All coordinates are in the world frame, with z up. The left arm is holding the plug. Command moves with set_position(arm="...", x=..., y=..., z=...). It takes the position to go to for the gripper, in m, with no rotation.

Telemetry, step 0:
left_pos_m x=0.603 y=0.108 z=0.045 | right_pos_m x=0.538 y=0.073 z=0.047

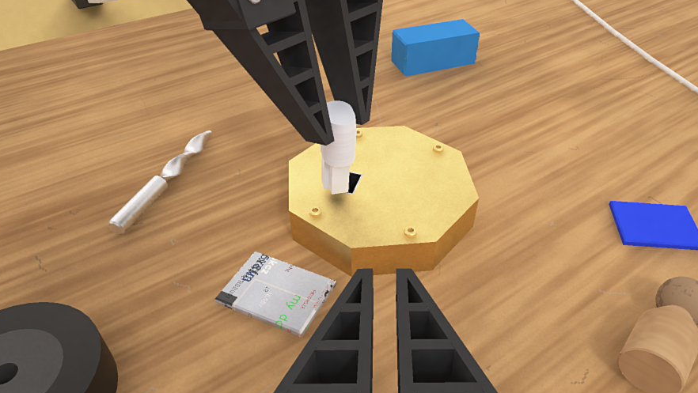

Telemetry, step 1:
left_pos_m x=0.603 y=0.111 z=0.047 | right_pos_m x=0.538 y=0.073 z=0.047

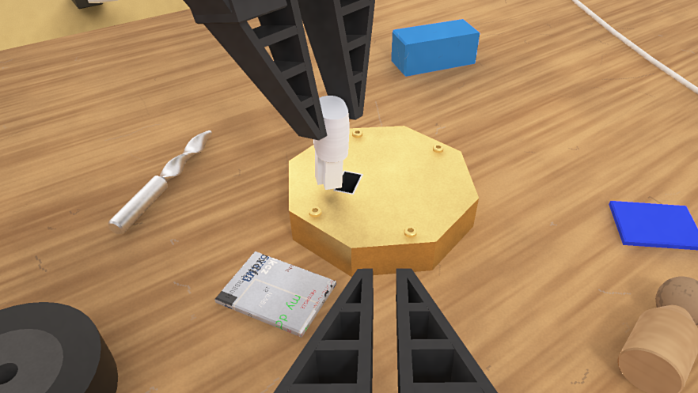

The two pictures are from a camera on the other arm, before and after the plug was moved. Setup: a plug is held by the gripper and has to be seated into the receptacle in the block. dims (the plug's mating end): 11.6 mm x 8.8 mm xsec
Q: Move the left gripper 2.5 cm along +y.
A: set_position(arm="left", x=0.603, y=0.136, z=0.047)
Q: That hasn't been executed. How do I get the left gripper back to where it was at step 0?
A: set_position(arm="left", x=0.603, y=0.108, z=0.045)
